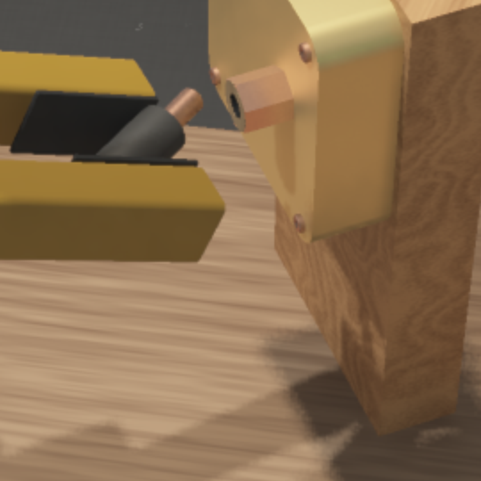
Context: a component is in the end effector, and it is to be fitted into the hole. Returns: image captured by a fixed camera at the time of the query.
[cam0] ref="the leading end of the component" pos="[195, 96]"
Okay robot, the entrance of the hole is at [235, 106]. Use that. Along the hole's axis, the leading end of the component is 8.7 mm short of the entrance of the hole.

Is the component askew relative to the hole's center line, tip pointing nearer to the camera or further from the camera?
Further
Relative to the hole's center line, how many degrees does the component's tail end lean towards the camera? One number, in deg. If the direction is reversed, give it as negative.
23
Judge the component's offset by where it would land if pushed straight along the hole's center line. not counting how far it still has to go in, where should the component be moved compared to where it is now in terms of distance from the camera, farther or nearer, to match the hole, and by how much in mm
farther, 3.0 mm
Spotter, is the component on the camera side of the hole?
Yes
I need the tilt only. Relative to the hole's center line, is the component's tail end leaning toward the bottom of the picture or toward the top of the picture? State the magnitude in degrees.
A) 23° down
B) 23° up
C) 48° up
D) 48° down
A
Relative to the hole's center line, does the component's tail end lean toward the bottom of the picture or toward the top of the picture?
Down
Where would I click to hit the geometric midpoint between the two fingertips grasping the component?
[163, 158]
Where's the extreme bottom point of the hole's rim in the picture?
[239, 118]
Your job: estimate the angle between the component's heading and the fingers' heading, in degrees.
39°
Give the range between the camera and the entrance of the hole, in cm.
50.4 cm
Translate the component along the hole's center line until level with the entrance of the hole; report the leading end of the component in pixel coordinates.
[233, 85]
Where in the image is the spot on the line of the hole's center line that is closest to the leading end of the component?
[197, 117]
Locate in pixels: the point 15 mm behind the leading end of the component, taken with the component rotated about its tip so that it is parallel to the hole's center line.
[128, 116]
